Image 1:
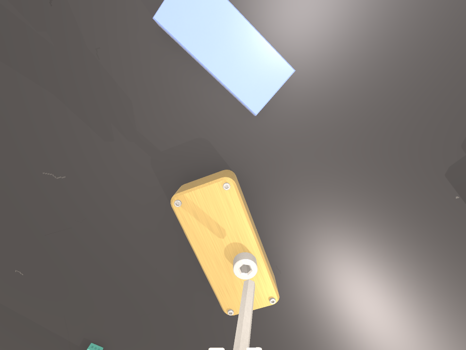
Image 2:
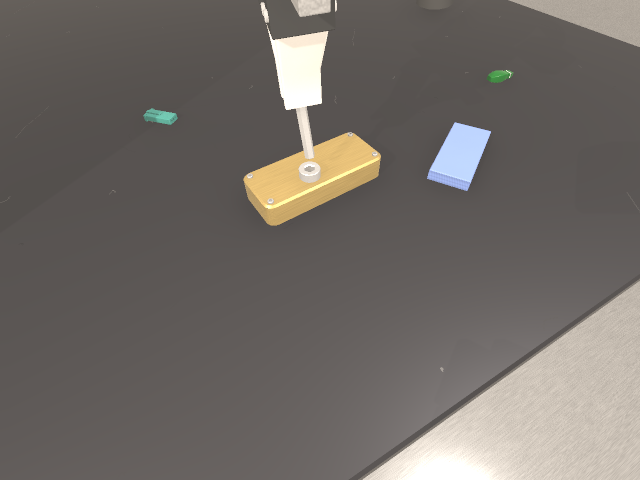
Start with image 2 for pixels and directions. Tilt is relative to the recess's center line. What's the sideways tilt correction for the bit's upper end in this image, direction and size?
Right, 6°
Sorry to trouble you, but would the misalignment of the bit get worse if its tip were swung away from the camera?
No
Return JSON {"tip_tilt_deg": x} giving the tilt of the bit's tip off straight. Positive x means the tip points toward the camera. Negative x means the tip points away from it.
{"tip_tilt_deg": 9}
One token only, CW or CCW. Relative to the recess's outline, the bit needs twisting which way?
CCW
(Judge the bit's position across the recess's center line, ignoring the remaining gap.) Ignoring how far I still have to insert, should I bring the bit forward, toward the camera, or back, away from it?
I should bring it back.
